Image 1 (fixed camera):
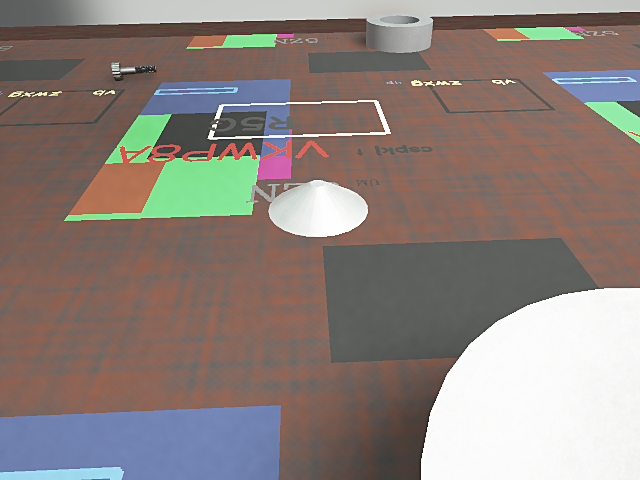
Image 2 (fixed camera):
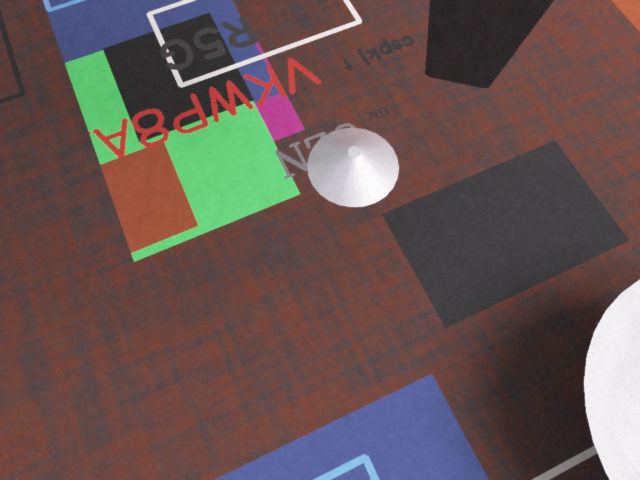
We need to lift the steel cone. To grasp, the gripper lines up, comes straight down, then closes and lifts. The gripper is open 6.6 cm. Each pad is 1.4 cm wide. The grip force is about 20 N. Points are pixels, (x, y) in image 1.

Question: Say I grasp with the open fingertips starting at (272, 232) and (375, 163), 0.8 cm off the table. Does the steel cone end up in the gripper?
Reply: No
